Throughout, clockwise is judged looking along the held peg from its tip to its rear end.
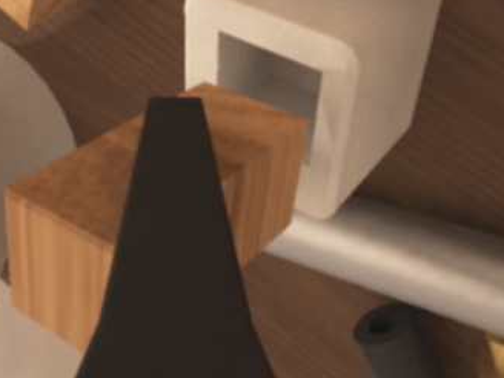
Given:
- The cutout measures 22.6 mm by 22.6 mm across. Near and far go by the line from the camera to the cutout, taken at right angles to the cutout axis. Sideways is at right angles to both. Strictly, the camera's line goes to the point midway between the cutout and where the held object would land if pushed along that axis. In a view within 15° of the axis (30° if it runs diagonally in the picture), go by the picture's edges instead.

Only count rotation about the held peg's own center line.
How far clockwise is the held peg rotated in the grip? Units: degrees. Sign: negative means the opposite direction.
-5
